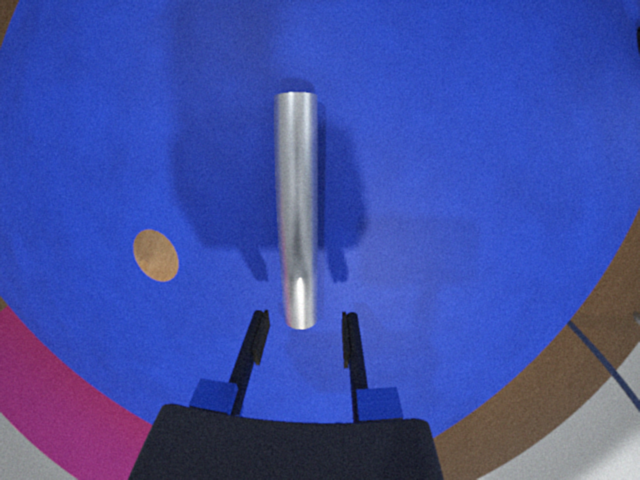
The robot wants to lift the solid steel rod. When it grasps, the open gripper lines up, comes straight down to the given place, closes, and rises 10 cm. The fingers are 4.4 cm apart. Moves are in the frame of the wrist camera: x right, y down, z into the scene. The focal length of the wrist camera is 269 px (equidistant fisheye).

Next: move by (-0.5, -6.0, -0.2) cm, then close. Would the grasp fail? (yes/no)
no

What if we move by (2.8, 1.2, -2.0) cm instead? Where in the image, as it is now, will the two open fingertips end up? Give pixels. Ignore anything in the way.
(315, 349) and (394, 347)

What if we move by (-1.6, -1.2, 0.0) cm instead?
(244, 297) and (315, 299)

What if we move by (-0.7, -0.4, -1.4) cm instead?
(253, 316) and (331, 319)

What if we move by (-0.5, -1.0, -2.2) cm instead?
(251, 311) and (335, 314)

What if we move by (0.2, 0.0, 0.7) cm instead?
(274, 314) and (344, 316)

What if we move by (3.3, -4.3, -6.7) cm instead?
(325, 252) and (446, 252)

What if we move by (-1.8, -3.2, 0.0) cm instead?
(239, 265) and (311, 267)
